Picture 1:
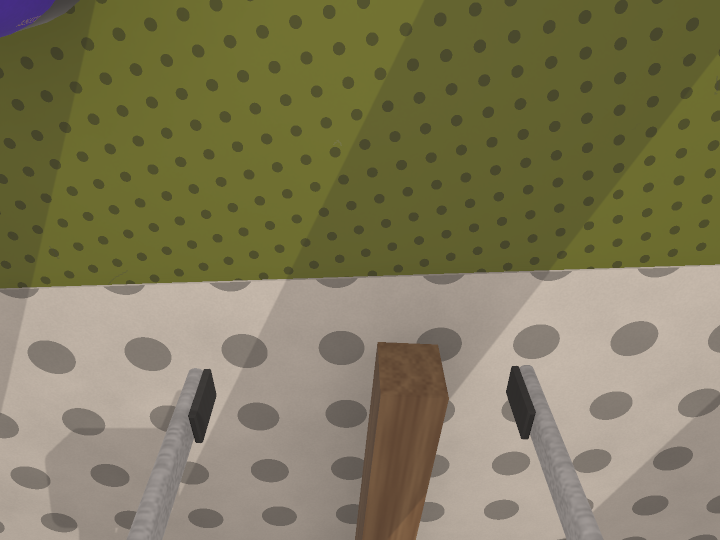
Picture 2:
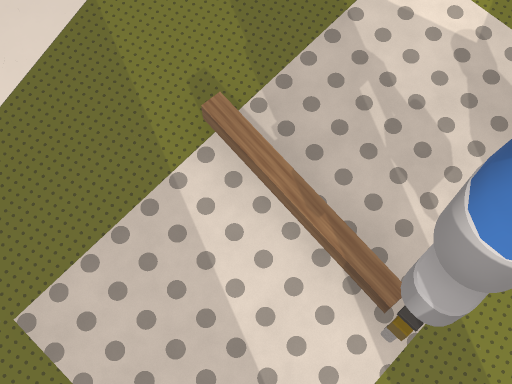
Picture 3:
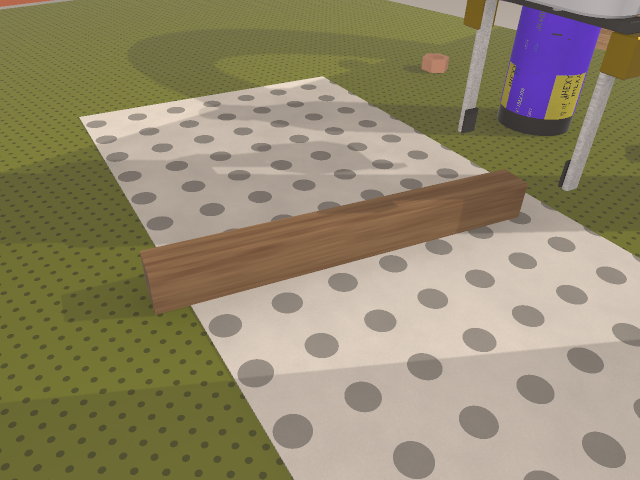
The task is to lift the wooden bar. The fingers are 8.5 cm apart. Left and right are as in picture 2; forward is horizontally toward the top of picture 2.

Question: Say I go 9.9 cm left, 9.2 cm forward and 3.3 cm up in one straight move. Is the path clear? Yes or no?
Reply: Yes
